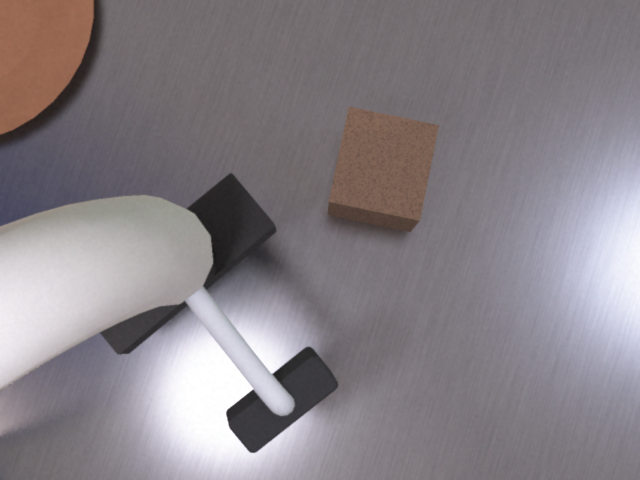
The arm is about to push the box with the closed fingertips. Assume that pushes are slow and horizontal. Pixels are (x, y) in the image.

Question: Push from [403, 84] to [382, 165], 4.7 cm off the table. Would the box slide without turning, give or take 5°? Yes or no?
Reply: Yes
